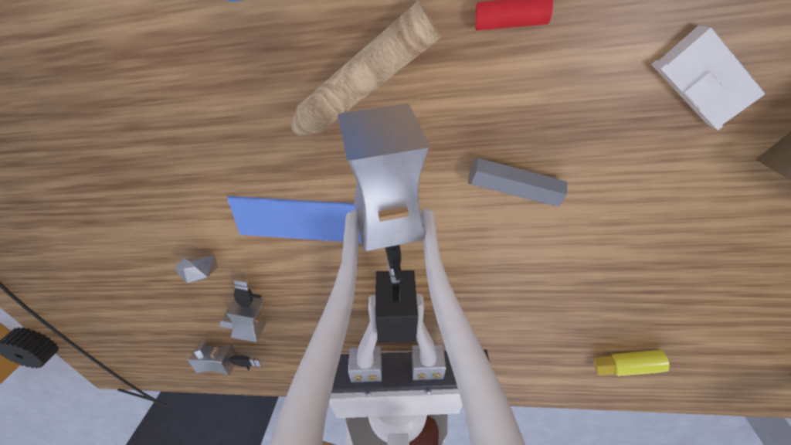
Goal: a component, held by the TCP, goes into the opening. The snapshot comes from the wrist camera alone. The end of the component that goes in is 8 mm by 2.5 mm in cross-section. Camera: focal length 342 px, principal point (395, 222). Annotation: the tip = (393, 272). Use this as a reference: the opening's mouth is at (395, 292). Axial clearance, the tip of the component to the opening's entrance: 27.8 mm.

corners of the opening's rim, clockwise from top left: (392, 283), (399, 283), (399, 301), (392, 301)
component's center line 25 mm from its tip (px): (388, 219)
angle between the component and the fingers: 91°
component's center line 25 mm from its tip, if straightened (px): (392, 220)
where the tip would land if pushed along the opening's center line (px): (394, 314)
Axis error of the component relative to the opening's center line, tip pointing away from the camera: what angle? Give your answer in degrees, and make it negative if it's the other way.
-1
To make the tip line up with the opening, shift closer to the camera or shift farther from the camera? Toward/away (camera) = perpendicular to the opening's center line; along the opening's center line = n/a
farther
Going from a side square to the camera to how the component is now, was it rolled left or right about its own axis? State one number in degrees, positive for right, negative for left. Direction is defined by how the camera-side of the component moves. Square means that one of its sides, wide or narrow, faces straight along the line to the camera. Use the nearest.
8
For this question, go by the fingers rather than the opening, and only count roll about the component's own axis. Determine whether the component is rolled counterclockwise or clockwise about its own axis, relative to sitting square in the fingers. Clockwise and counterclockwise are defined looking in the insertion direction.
counterclockwise
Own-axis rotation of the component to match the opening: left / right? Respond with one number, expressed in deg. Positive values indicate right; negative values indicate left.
-10
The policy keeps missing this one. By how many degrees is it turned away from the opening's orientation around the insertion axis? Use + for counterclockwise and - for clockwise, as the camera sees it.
10°
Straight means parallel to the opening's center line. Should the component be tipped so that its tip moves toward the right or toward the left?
Its tip should move toward the left.
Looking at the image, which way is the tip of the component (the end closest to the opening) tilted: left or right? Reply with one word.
right
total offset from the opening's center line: 10.0 mm
